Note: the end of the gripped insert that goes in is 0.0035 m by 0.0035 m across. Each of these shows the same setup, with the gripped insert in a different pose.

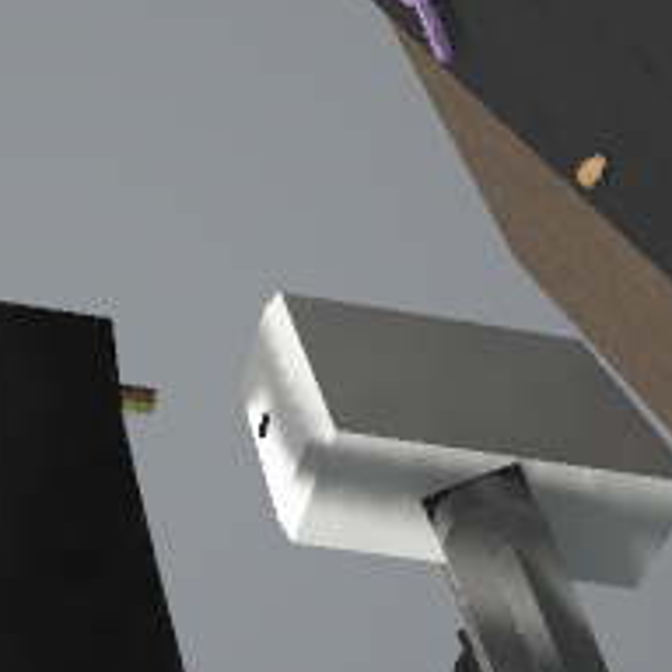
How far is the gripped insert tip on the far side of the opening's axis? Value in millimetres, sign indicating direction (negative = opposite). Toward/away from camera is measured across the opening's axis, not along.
-1
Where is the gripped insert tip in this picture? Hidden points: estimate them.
[153, 401]

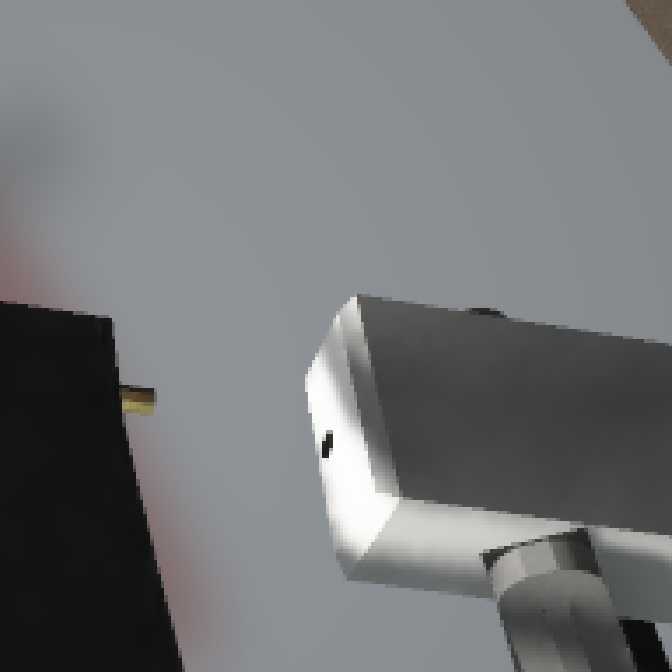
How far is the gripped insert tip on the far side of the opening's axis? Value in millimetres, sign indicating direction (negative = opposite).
+3
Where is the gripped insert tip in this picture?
[152, 402]

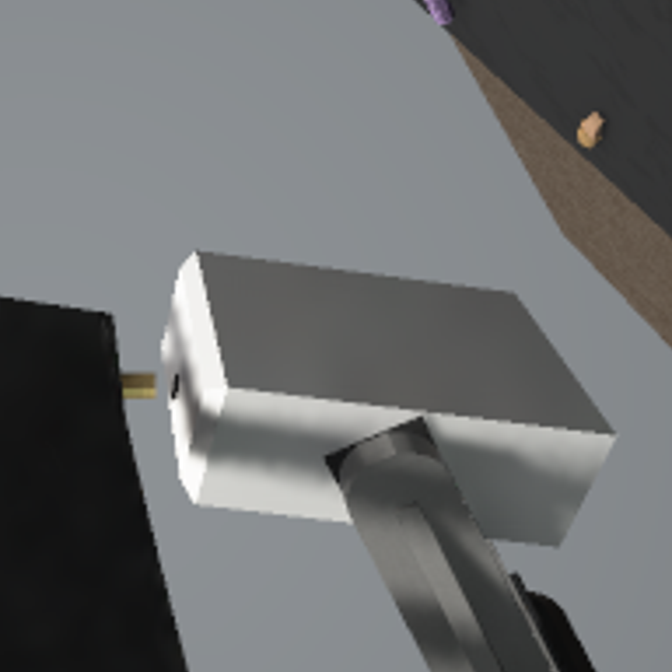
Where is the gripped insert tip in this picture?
[155, 386]

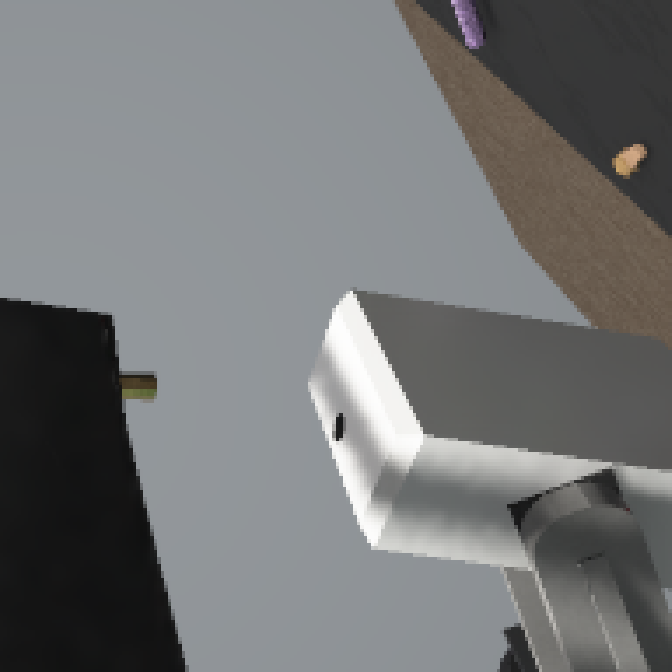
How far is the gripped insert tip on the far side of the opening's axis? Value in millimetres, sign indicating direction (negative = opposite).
+3
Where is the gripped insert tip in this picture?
[155, 386]
